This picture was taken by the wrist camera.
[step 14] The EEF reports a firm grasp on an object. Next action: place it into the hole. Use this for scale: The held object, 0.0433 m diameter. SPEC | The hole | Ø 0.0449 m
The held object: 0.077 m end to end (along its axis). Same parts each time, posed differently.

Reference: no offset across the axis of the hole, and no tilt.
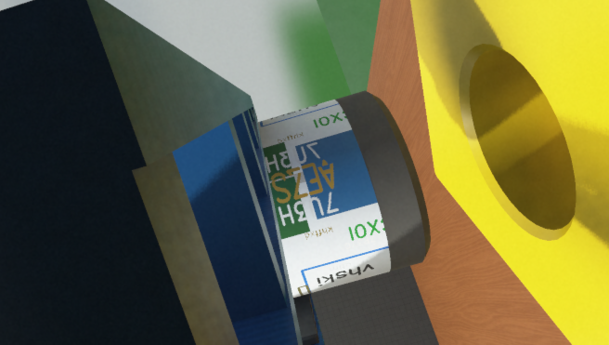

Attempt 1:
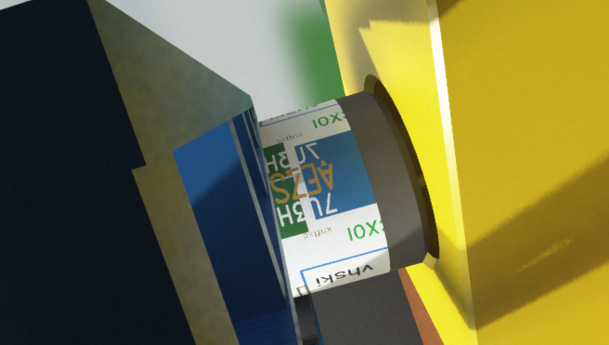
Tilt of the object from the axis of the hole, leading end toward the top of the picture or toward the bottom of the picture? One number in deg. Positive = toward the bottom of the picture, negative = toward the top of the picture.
0
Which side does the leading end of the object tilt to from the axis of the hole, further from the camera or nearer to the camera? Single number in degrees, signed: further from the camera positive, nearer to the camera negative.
0
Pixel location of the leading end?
(396, 172)
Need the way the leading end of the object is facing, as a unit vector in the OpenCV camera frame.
[0.96, -0.28, -0.07]
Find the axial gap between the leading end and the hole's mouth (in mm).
0

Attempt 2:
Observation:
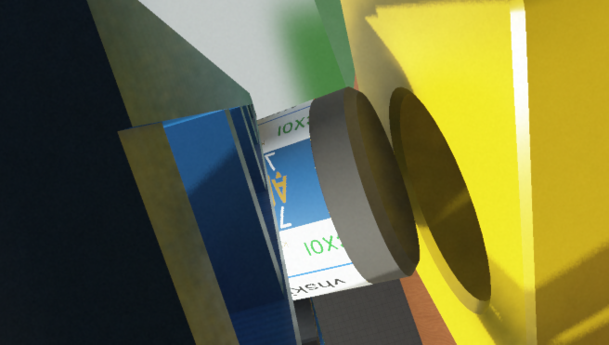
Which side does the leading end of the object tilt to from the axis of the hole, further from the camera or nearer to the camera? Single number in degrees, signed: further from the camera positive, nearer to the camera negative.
-19
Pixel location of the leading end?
(389, 174)
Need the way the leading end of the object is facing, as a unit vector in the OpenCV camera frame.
[0.87, -0.32, -0.37]
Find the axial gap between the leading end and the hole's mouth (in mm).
7

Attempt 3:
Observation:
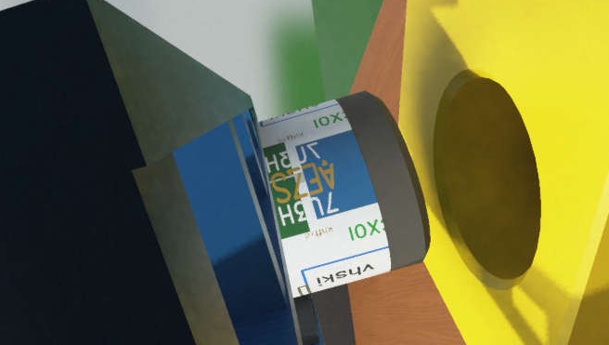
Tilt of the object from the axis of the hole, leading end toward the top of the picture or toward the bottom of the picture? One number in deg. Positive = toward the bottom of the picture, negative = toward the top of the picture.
-12
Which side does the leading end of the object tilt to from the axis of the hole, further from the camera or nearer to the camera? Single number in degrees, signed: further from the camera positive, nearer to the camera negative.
-5
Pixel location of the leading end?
(396, 172)
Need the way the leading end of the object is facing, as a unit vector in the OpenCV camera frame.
[0.96, -0.28, -0.06]
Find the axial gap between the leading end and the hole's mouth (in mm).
15

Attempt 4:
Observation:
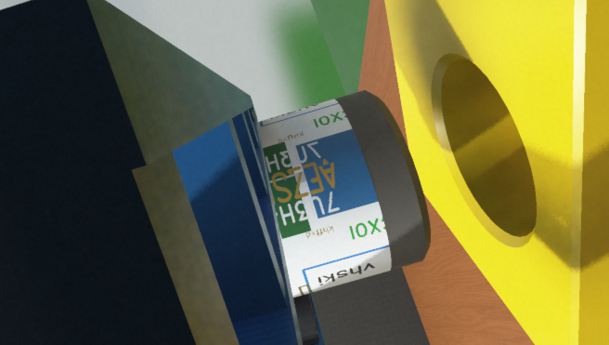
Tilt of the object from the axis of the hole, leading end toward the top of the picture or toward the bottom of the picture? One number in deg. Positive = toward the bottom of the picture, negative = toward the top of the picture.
0
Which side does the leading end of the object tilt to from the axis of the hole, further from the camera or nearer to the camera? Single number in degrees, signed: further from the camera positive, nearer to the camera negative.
0
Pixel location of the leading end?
(396, 171)
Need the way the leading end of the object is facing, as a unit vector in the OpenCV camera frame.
[0.96, -0.29, -0.05]
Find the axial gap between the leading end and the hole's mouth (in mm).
20

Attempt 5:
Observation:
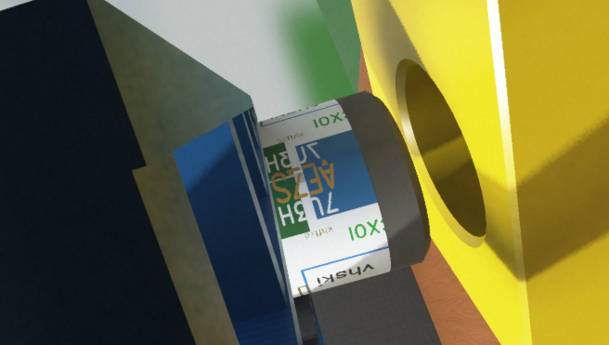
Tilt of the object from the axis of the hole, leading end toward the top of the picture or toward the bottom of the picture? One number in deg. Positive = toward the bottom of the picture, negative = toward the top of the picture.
+2
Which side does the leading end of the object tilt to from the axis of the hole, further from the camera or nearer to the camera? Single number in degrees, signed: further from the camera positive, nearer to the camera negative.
+1
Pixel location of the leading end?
(396, 172)
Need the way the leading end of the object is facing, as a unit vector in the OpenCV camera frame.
[0.96, -0.28, -0.06]
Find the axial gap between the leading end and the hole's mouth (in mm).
11

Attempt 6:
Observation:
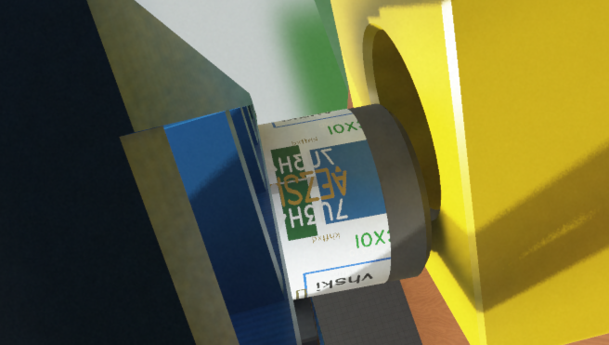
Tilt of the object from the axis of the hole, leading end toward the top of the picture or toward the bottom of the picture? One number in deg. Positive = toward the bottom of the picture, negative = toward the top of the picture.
+6
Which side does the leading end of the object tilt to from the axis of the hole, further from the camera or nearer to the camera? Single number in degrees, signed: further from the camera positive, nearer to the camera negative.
+5
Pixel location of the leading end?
(398, 186)
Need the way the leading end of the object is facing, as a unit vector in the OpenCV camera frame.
[0.98, -0.18, 0.01]
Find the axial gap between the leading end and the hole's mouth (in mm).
3

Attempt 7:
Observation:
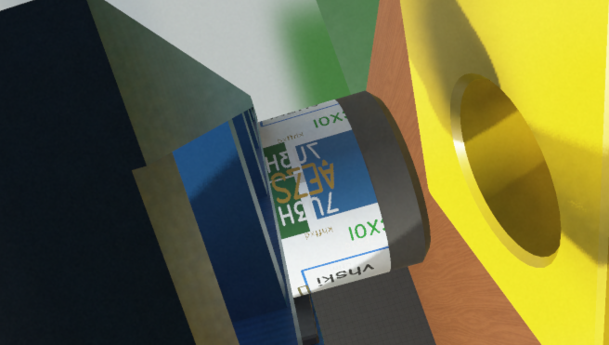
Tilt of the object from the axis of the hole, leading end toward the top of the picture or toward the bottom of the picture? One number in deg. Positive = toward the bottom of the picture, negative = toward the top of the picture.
0
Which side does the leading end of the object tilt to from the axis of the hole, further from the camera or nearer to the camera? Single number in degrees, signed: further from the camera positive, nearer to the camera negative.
0
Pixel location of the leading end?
(396, 172)
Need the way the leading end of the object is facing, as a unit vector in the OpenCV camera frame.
[0.96, -0.28, -0.06]
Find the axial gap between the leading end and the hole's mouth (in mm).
24
